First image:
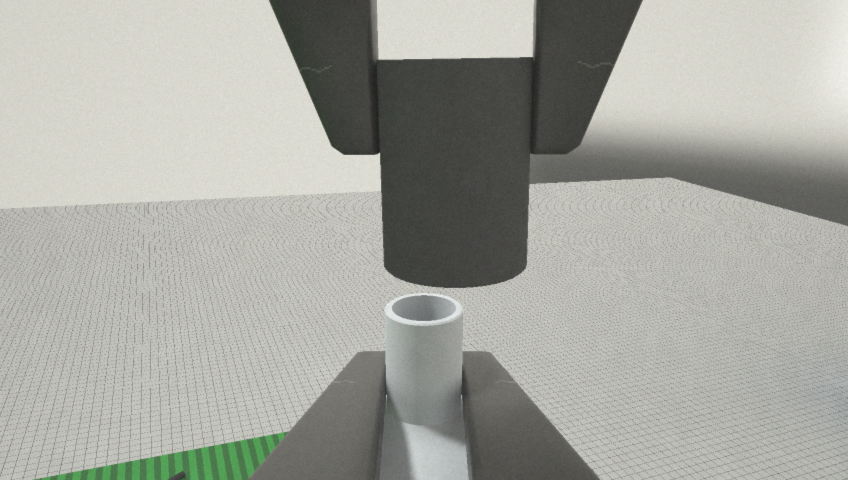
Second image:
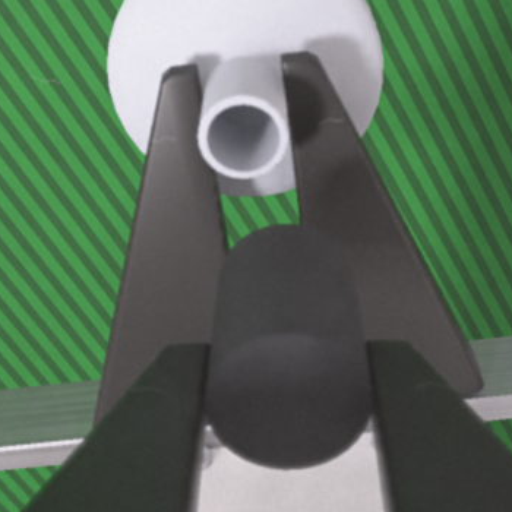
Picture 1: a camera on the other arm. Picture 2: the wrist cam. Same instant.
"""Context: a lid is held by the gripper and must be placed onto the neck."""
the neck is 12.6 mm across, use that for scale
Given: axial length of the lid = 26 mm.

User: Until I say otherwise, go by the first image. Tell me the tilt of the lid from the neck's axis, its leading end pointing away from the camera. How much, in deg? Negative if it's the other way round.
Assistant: -1

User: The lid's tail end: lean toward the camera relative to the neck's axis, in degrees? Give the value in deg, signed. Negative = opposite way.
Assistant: -1

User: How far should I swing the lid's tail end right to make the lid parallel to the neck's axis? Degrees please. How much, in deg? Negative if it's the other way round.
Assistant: 1

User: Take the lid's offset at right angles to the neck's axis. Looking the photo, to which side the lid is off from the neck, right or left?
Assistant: Right

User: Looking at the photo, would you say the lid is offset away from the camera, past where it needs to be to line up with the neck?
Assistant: No

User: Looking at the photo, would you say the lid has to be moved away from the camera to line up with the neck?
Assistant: Yes

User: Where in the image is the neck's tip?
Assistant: (424, 307)

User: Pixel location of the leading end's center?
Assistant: (454, 264)

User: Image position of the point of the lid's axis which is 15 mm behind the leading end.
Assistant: (454, 147)

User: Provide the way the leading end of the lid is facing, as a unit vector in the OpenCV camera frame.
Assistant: [0.02, 0.96, 0.28]

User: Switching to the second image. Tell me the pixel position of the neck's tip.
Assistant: (243, 138)

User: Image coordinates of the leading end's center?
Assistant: (286, 283)

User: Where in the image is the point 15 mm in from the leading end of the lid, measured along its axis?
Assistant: (287, 348)

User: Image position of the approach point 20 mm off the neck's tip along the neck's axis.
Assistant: (240, 204)

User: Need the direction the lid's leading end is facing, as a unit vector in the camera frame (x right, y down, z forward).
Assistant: [-0.01, -0.41, 0.91]

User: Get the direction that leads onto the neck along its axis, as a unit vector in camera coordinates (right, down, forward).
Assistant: [-0.02, -0.43, 0.90]

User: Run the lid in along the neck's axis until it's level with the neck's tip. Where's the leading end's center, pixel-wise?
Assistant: (284, 235)

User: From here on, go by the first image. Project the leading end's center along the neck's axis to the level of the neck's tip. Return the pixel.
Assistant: (453, 355)

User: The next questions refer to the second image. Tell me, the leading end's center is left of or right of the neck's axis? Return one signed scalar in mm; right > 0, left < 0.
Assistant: 5.7

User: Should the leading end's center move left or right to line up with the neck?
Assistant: Left
